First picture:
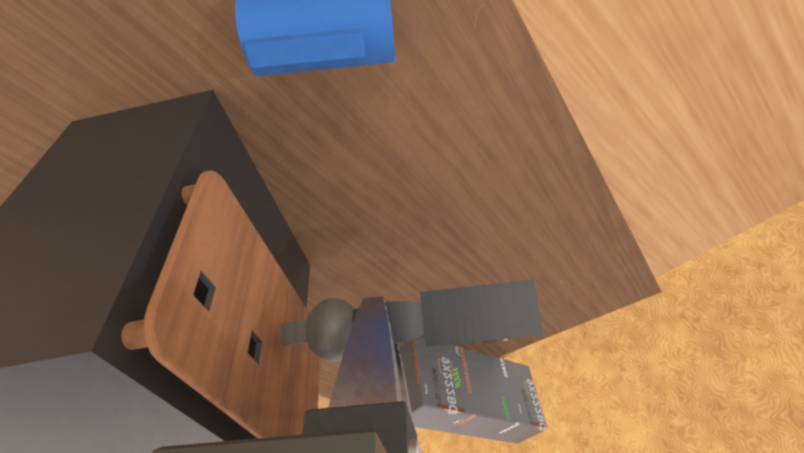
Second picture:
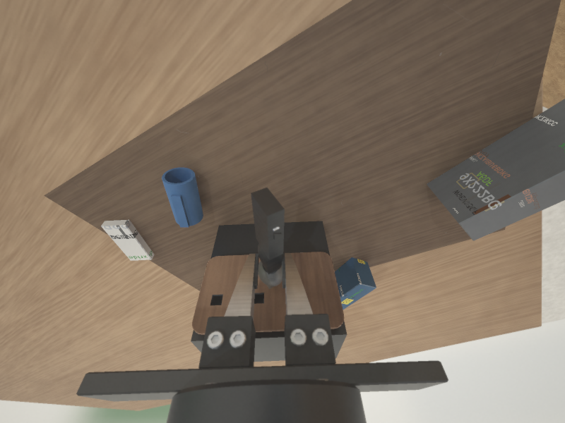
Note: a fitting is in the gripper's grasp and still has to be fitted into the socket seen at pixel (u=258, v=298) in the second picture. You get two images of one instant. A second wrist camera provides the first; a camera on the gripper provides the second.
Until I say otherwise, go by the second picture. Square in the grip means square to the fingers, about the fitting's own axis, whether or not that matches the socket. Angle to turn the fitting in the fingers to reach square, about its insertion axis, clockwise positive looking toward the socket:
+28.3°
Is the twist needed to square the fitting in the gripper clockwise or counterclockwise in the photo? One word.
clockwise
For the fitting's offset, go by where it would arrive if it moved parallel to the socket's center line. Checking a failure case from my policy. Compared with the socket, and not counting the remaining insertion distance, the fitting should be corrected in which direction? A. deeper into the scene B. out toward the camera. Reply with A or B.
B
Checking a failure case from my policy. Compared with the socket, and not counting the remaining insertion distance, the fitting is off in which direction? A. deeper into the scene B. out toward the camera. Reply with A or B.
A
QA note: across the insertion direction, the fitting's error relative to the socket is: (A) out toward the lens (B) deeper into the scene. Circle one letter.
B
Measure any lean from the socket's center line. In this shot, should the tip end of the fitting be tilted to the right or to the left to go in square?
It should be tilted to the right.
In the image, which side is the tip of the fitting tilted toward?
Left
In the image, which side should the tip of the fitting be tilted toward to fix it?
Right
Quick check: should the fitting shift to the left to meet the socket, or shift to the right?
It should shift to the left.
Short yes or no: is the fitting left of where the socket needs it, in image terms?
No
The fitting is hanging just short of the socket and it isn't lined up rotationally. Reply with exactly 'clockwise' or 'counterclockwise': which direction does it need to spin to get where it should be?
clockwise
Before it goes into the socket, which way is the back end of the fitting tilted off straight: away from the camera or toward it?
The back end is tilted 3.6° toward the camera.
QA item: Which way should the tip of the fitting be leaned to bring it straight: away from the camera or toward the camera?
The tip should be leaned 3.6° toward the camera.
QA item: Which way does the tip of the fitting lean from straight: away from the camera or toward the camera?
The tip leans 3.6° away from the camera.
